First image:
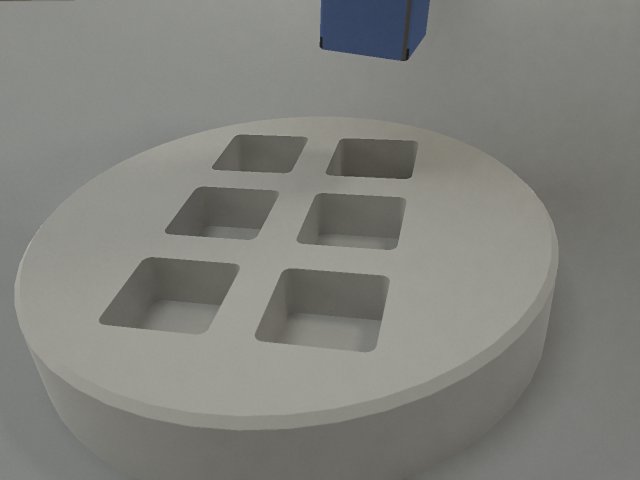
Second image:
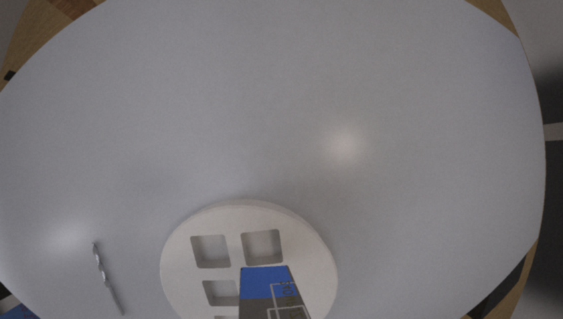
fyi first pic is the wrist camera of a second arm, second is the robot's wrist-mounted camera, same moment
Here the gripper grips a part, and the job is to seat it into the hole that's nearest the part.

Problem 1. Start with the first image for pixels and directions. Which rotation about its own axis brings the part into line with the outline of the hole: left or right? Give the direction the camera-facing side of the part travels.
Right
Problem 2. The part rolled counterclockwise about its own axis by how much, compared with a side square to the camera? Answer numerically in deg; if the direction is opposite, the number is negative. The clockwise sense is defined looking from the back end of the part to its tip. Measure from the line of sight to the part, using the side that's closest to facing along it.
-14
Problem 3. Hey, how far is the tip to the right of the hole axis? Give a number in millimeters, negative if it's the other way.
0.7
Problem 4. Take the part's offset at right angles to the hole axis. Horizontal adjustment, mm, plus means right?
-0.7 mm
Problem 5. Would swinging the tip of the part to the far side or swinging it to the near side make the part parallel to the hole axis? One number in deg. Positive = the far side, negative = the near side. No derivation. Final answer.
-1
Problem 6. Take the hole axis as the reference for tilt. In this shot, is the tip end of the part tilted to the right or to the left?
It's tilted to the left.
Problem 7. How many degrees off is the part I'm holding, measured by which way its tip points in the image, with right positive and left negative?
-5°
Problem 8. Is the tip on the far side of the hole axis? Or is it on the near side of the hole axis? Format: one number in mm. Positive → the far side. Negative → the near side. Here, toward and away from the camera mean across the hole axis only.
-5.0
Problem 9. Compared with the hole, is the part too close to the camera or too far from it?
Too close
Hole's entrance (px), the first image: (373, 157)
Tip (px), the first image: (374, 41)
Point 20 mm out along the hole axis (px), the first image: (372, 92)
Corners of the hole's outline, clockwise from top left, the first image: (340, 138), (419, 140), (411, 179), (324, 175)
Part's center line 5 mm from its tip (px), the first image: (375, 22)
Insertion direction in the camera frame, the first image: [0.06, 0.83, 0.56]
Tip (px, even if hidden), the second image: (265, 285)
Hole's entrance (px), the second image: (262, 248)
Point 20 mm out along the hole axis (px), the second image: (261, 263)
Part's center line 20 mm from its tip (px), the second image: (269, 311)
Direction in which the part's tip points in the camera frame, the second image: [-0.16, 0.02, 0.99]
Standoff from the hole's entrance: 35.4 mm
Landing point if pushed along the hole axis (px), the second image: (265, 254)
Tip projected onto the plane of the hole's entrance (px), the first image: (376, 165)
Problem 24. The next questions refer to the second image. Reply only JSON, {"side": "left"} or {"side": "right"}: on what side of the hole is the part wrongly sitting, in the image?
{"side": "right"}
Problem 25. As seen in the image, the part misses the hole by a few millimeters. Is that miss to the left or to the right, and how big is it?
To the right, 2.3 mm
